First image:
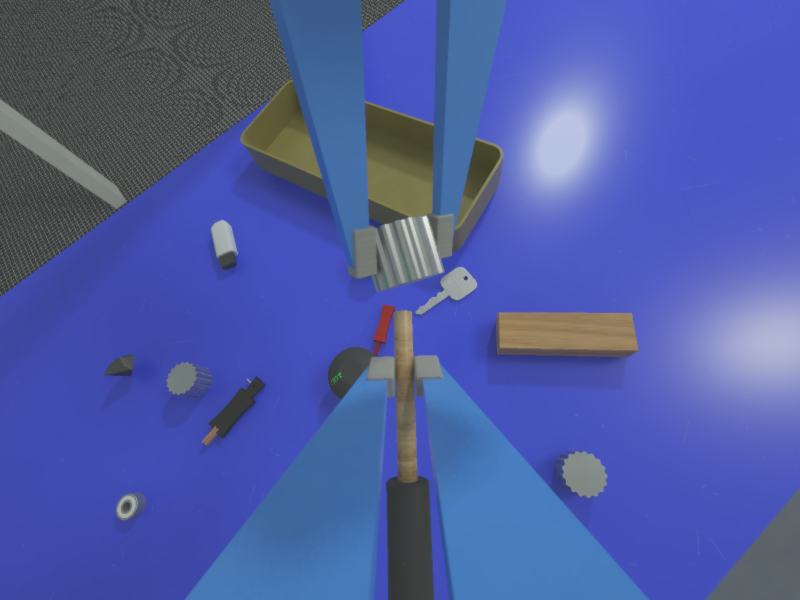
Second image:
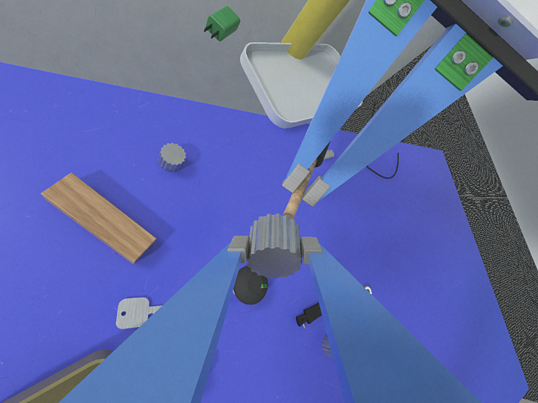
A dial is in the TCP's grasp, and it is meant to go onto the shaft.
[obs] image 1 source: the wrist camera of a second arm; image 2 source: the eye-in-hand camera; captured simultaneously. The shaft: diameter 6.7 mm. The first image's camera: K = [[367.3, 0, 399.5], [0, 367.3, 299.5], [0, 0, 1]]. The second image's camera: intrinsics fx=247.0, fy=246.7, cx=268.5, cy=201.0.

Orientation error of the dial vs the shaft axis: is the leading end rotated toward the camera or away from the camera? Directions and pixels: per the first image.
away
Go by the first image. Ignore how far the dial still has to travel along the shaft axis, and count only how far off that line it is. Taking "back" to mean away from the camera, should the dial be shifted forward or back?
forward
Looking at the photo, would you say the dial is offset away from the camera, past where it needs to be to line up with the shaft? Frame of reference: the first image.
Yes
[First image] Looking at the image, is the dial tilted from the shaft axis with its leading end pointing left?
no
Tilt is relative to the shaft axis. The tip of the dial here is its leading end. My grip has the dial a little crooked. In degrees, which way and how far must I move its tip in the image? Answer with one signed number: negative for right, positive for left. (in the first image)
15°
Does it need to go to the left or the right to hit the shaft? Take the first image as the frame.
left
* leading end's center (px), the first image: [410, 282]
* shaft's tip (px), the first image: [402, 312]
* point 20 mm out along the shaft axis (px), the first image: [401, 260]
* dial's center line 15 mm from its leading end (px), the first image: [399, 244]
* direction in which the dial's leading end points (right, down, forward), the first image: [0.29, 0.96, 0.00]
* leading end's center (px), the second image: [274, 230]
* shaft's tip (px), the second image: [288, 216]
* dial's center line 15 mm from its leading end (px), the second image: [274, 253]
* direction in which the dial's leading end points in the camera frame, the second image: [0.03, -0.68, 0.73]
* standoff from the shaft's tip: 11.9 mm
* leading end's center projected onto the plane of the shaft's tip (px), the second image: [282, 215]
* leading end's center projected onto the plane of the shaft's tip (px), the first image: [411, 313]
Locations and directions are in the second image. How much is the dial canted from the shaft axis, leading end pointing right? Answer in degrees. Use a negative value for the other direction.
-18
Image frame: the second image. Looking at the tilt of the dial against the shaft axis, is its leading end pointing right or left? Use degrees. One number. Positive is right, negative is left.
-18
